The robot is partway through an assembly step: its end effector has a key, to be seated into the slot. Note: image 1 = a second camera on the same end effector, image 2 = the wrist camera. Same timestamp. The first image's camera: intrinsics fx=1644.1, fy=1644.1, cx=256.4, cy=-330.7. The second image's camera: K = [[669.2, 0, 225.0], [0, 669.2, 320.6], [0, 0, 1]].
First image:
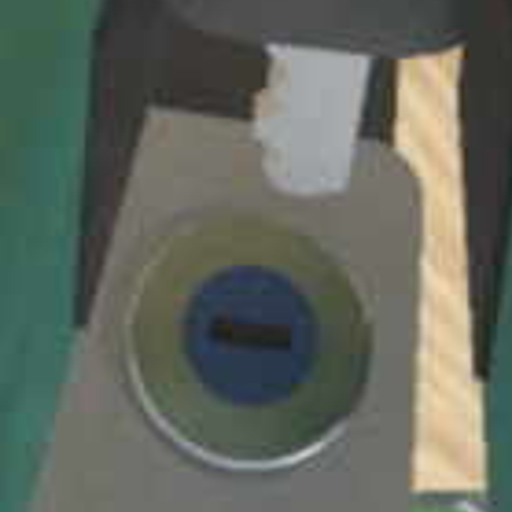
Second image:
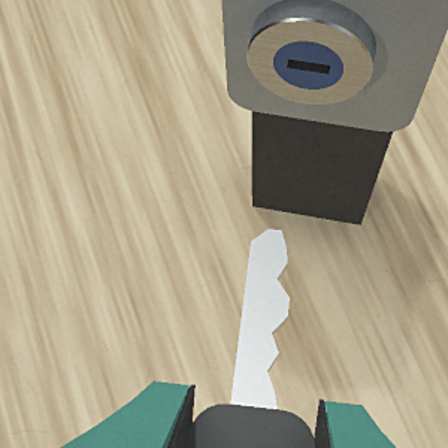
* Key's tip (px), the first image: (297, 181)
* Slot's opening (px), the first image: (250, 334)
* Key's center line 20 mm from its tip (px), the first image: (306, 98)
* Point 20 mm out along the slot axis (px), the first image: (275, 261)
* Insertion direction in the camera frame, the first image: [-0.12, 0.64, 0.76]
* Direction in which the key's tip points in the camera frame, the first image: [-0.01, 0.57, 0.82]
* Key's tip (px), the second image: (274, 232)
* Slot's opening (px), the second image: (308, 66)
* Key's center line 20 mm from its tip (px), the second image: (263, 332)
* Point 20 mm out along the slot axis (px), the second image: (289, 154)
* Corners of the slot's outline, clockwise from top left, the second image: (287, 58), (330, 65), (328, 73), (286, 67)
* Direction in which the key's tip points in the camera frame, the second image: [0.12, -0.91, 0.39]
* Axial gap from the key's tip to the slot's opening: 36.1 mm
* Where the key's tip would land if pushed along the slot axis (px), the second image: (308, 69)
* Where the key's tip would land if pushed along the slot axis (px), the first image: (249, 326)
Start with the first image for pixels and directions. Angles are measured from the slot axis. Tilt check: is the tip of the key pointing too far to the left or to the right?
right
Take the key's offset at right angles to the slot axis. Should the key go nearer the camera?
Yes
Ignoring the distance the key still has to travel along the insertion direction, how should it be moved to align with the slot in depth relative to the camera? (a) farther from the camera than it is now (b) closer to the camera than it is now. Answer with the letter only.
b
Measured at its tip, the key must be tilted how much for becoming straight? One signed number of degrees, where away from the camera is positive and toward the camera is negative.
-7°
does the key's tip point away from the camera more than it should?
yes
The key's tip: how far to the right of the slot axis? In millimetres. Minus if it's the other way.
-0.3
